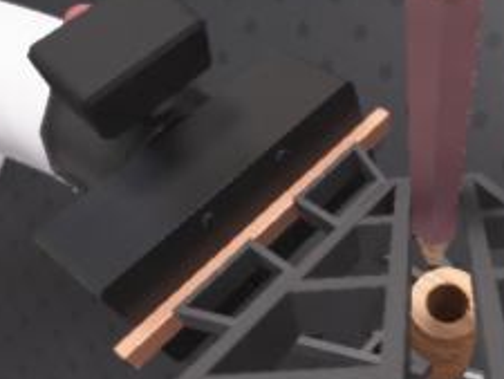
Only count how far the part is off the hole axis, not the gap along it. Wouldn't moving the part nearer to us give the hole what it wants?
Yes
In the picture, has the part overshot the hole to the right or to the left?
It has overshot to the left.
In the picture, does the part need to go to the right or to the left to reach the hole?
It needs to go to the right.
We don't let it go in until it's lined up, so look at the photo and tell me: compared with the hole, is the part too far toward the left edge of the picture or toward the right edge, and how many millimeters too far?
Toward the left edge, 4.9 mm
